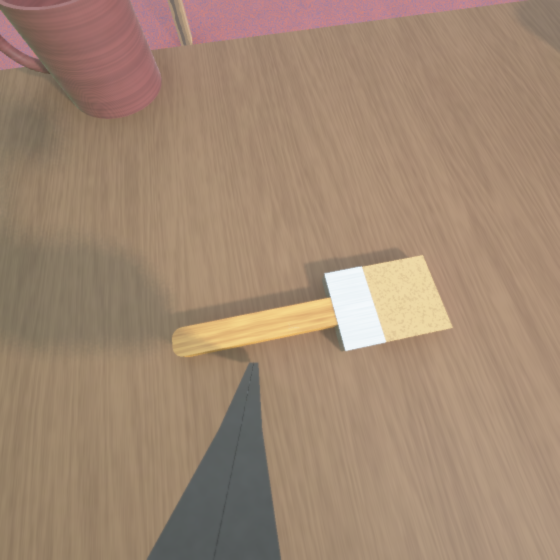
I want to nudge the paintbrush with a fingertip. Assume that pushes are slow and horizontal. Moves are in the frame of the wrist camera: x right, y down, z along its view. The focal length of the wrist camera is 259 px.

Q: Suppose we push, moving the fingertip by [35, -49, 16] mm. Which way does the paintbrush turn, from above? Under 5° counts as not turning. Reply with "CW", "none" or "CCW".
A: CW
